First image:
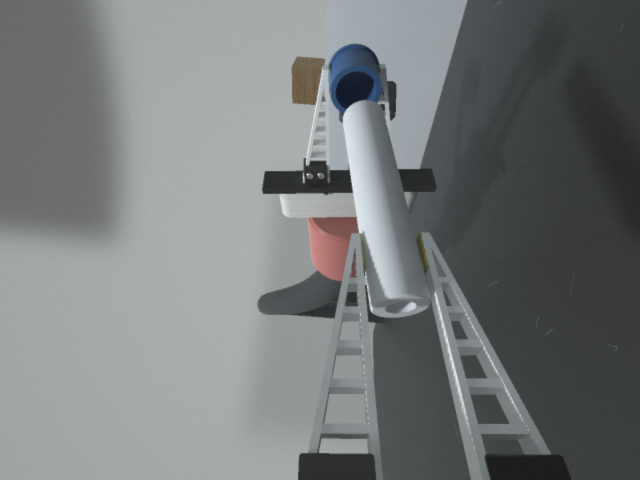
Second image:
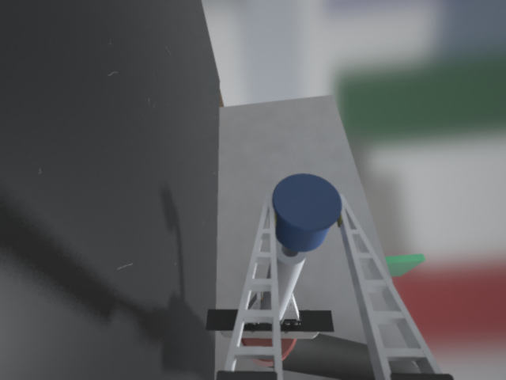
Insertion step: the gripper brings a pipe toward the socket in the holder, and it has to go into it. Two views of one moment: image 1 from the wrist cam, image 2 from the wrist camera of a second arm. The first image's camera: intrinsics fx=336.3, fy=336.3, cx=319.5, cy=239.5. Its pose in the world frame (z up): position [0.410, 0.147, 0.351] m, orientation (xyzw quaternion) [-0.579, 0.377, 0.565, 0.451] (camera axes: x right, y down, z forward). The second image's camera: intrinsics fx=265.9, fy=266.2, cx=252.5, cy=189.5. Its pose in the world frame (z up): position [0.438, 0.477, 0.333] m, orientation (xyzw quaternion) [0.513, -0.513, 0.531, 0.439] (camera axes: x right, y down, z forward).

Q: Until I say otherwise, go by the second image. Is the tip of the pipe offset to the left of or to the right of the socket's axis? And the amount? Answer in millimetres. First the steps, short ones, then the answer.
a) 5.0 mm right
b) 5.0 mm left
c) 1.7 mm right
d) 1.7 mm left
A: Tip at [290, 249], socket at [299, 227]
Gap along the axis ≈ 25.0 mm
Pushed straight in, it lands at [295, 228]
Its miss has a component of 3.5 px to the left
Scale that way ≈ 2.02 px/mm
Offset = 3.5 / 2.02 = 1.7 mm
So: d
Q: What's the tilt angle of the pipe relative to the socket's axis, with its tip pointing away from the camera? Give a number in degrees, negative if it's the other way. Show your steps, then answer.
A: Tip at [290, 249]
50 mm back along its center line: [278, 287]
If it were straight, that would be at [282, 277]
The difference has a component of 10.4 px nearer to the camera
At about 1.38 px/mm, that's 10.4 / 1.38 = 7.5 mm
Its tail end leans asin(7.5 / 50) = 9° that way, so its tip points further from the camera
So: 9
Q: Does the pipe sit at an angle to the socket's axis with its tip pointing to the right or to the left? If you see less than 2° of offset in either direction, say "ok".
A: ok
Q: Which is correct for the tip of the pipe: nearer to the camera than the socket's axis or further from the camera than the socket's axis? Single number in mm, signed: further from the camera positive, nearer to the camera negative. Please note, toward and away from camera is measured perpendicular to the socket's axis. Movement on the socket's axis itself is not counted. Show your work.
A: Tip at [290, 249], socket at [299, 227]
Gap along the axis ≈ 25.0 mm
Pushed straight in, it lands at [295, 228]
Its miss has a component of 2.5 px nearer to the camera
Scale that way ≈ 1.73 px/mm
Offset = 2.5 / 1.73 = 1.4 mm
So: -1.4
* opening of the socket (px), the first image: [355, 92]
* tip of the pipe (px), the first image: [363, 118]
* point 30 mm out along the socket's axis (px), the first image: [359, 122]
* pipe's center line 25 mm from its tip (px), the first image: [370, 155]
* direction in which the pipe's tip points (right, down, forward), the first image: [-0.06, -0.84, 0.54]
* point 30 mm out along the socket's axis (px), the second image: [292, 251]
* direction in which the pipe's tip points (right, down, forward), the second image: [0.06, -0.70, -0.71]
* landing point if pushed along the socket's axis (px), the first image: [359, 93]
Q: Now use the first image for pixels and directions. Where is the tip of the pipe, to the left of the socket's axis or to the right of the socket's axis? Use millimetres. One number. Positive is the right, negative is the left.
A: 1.9
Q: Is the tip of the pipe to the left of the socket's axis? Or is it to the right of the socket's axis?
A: right
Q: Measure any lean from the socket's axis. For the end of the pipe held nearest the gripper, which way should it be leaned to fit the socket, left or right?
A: left
